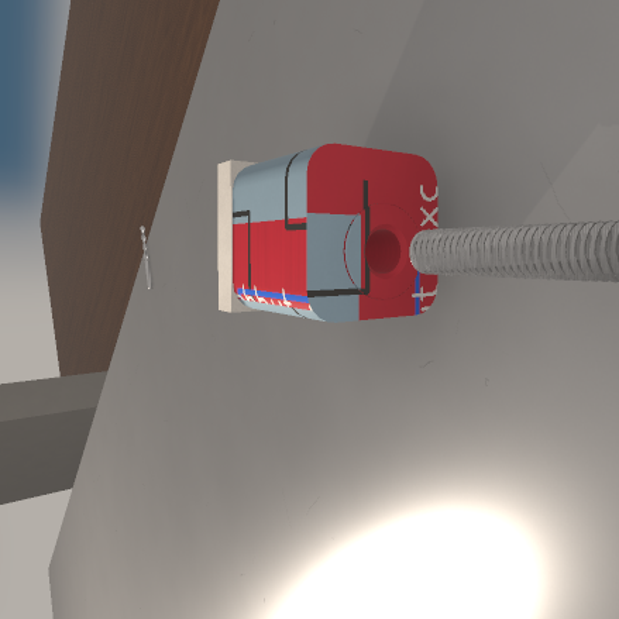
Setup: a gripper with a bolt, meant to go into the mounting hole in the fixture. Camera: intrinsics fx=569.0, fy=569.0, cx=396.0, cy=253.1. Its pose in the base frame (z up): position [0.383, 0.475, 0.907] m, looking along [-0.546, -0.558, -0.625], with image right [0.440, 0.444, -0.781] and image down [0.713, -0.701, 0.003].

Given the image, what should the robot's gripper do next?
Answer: It's lined up and straight, so guide it straight in.
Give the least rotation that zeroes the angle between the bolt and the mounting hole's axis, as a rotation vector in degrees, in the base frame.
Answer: [0, 0, 0]
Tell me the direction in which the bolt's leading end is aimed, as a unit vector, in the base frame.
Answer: [-0.70, -0.71, 0.00]
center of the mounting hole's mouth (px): (386, 251)
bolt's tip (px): (425, 251)
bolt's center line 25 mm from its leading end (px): (497, 251)
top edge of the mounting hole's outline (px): (386, 228)
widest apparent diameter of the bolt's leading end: 43 px
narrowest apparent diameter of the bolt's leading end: 32 px
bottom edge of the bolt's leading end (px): (425, 273)
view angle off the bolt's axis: 42°
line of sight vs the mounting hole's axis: 38°
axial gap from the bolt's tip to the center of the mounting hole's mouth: 17 mm
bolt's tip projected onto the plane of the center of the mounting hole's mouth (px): (386, 251)
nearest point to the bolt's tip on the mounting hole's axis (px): (425, 251)
